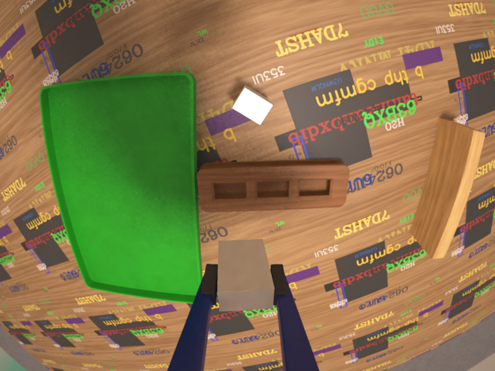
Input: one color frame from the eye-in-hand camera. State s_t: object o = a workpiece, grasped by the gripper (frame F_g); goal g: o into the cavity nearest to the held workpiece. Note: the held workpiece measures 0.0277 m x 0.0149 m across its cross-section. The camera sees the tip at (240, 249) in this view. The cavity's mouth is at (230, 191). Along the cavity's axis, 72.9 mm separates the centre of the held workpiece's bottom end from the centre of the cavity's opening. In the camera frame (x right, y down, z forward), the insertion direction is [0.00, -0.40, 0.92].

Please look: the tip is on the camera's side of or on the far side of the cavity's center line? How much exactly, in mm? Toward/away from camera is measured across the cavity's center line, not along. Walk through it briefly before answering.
Tip at (240, 249), cavity at (230, 191)
Gap along the axis ≈ 72.9 mm
Pushed straight in, it lands at (242, 198)
Its miss has a component of 5.9 px away from the camera
Scale that way ≈ 1.03 px/mm
Offset = 5.9 / 1.03 = 5.7 mm
Answer: far side, 5.7 mm

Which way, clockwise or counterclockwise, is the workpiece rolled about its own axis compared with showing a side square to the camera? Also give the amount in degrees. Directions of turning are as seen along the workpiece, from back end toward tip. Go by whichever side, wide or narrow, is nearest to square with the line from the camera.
clockwise, 4°

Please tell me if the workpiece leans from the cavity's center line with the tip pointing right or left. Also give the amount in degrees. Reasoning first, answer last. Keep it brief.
Tip at (240, 249)
30 mm back along its center line: (244, 280)
If it were straight, that would be at (239, 282)
The difference has a component of 4.1 px right
At about 1.83 px/mm, that's 4.1 / 1.83 = 2.2 mm
Its back end leans asin(2.2 / 30) = 4° that way, so its tip points left
Answer: left, 4°

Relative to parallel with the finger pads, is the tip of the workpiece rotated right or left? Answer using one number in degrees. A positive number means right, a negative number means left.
-4

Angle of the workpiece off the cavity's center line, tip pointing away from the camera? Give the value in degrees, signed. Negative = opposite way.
2

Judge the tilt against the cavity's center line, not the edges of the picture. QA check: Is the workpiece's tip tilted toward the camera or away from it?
The tip is tilted 2° away from the camera.

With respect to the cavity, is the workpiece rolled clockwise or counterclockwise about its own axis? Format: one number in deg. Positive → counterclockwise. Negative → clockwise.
-2

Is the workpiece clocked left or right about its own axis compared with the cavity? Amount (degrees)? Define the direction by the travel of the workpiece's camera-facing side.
right, 2°

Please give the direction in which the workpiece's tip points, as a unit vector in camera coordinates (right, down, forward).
[-0.08, -0.37, 0.93]

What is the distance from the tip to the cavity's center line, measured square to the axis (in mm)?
12.9 mm
